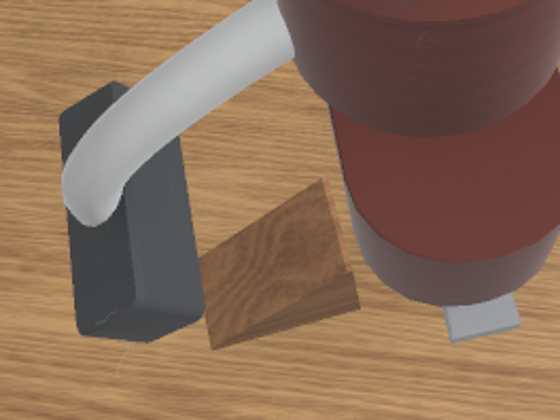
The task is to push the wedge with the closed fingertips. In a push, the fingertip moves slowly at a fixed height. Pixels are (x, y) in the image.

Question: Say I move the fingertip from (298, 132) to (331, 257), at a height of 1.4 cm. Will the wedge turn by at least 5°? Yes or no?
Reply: Yes
